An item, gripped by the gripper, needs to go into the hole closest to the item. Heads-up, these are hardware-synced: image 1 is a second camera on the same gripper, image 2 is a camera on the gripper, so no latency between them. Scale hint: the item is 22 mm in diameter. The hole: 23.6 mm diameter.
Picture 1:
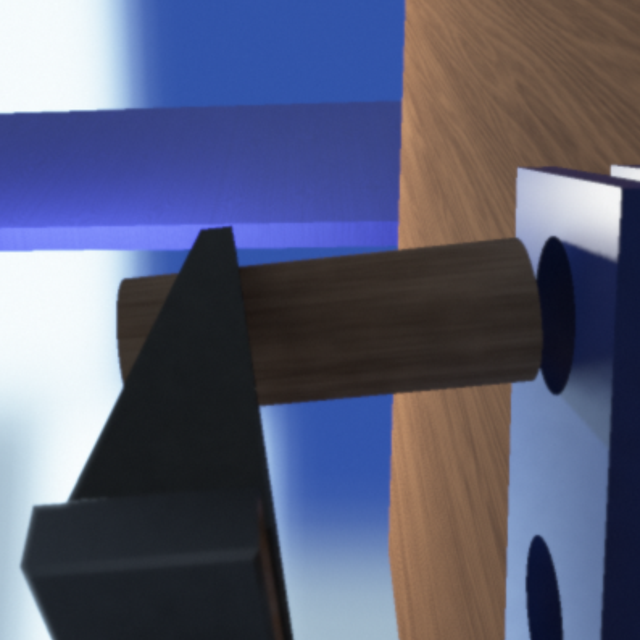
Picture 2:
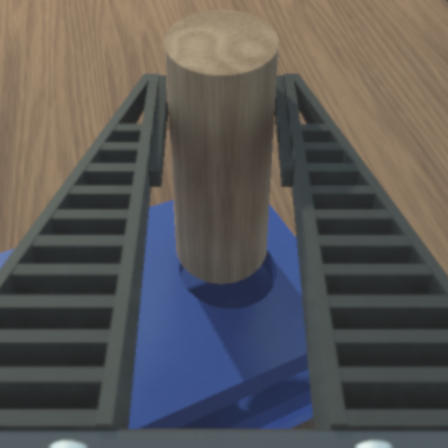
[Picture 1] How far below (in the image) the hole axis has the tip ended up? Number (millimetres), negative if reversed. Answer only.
-1.0
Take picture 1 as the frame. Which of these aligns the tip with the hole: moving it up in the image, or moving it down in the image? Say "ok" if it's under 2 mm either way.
ok
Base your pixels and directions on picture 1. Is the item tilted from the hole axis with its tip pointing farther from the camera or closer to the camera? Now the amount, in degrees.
0°
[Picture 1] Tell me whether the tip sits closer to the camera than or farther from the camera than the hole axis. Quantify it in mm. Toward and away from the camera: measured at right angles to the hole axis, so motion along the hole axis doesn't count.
farther, 4.2 mm
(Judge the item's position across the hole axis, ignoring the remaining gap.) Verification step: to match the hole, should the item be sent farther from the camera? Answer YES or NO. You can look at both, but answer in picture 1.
NO
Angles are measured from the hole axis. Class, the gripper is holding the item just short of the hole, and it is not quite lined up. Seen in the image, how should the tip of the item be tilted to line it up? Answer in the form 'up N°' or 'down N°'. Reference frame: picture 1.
down 5°
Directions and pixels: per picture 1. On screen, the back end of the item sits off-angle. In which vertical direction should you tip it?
Up
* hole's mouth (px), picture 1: (553, 315)
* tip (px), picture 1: (522, 309)
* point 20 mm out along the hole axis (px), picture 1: (416, 316)
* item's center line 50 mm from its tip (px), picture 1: (198, 341)
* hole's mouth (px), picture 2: (228, 268)
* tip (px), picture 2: (221, 245)
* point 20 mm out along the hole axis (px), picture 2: (234, 208)
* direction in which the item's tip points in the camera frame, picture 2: [0.00, 0.80, 0.60]
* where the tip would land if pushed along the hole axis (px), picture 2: (220, 255)
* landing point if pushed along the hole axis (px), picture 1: (545, 308)
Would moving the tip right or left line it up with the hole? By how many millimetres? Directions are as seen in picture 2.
right, 2.2 mm
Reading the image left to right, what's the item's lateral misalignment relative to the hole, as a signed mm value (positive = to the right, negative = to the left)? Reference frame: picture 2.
-2.2 mm
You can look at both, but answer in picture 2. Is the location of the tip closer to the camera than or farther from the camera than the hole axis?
farther
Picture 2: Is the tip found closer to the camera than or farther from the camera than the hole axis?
farther
